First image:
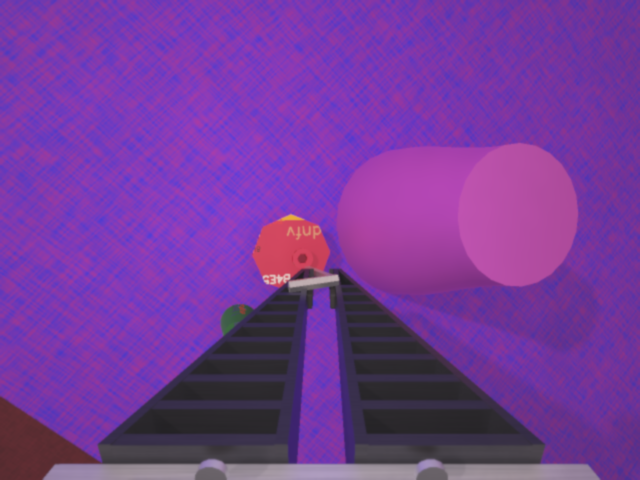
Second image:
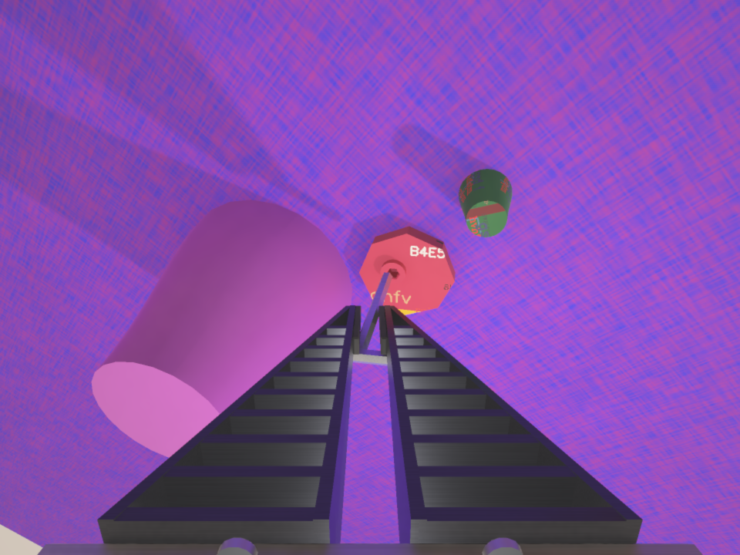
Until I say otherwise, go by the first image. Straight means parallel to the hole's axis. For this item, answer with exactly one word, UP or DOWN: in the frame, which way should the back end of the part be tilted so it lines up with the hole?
DOWN
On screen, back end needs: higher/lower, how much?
Lower, 2°
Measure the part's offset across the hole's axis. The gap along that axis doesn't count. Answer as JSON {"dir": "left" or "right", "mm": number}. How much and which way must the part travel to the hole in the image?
{"dir": "left", "mm": 0.7}
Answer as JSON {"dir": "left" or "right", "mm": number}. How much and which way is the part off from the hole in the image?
{"dir": "right", "mm": 0.7}
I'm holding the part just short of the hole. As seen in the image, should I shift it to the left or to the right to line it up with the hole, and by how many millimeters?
To the left, 0.7 mm
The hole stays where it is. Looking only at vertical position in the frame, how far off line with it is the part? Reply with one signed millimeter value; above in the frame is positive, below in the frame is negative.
-5.6 mm
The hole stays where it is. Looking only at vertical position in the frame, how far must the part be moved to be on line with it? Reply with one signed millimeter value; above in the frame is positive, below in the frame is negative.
+5.6 mm
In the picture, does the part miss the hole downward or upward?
It misses downward in the picture.
